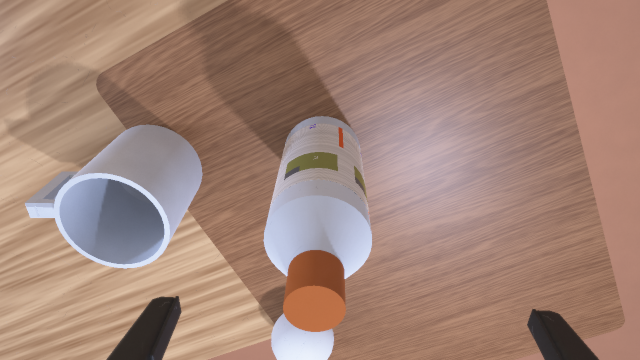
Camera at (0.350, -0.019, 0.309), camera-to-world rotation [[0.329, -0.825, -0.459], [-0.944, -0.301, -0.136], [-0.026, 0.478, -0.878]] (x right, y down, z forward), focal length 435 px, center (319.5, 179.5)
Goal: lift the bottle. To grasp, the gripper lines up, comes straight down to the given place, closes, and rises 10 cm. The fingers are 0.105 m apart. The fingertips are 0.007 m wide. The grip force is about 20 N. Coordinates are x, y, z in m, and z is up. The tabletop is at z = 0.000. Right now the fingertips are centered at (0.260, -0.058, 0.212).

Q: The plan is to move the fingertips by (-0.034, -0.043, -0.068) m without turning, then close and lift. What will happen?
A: A finger hits the bottle on the way in.

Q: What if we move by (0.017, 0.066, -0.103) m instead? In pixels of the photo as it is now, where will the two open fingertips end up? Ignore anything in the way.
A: (116, 83) and (339, 90)
